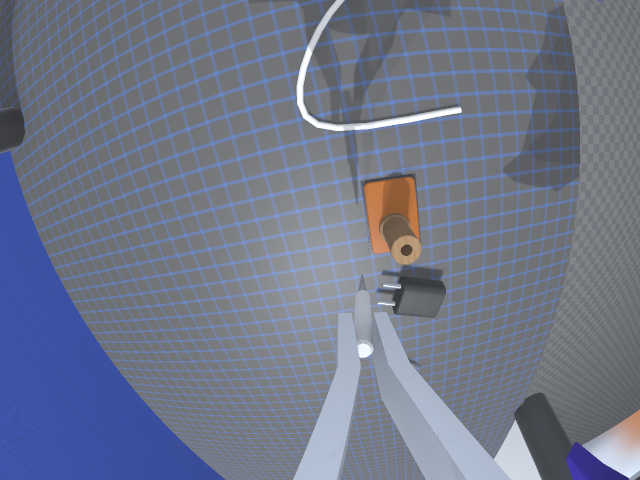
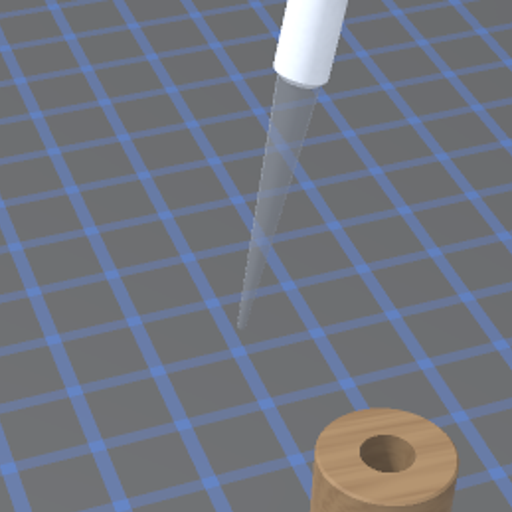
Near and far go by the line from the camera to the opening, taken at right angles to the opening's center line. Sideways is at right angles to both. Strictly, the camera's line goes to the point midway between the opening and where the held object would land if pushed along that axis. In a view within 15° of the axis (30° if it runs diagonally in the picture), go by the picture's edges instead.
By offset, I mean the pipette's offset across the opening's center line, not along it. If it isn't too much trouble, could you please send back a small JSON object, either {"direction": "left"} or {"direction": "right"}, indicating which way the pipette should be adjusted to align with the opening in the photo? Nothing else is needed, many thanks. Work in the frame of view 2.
{"direction": "right"}
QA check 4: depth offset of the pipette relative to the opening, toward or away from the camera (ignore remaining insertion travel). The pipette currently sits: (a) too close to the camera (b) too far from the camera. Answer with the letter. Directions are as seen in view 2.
b
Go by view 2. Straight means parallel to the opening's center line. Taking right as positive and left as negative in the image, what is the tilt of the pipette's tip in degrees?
-10°
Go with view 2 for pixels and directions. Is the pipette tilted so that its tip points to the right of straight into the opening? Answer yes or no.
no
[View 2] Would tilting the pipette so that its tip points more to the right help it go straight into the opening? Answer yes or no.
yes
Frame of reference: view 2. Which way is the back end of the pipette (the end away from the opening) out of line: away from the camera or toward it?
Away from the camera
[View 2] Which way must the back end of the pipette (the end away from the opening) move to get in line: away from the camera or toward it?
Toward it
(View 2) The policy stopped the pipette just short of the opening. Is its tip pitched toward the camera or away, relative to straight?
Its tip is pitched toward the camera.
